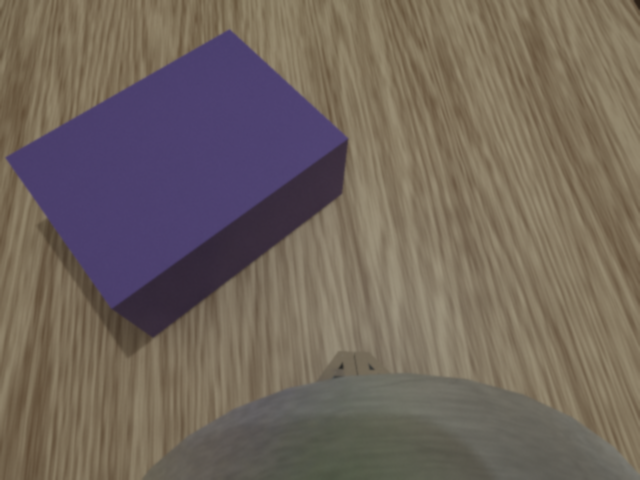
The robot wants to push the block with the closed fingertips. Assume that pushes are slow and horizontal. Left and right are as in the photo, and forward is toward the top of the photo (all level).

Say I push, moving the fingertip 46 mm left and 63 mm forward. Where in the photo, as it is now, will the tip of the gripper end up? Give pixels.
(205, 165)

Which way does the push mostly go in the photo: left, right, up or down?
up

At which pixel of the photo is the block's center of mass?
(192, 177)

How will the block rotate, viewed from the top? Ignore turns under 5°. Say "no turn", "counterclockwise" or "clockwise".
counterclockwise
